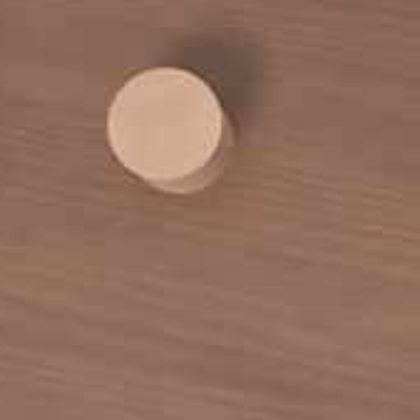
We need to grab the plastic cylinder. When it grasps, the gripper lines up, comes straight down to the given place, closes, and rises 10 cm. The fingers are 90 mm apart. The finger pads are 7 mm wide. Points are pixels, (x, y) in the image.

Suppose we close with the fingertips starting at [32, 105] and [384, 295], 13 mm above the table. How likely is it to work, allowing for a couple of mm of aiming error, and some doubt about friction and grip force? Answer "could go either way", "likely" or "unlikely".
could go either way
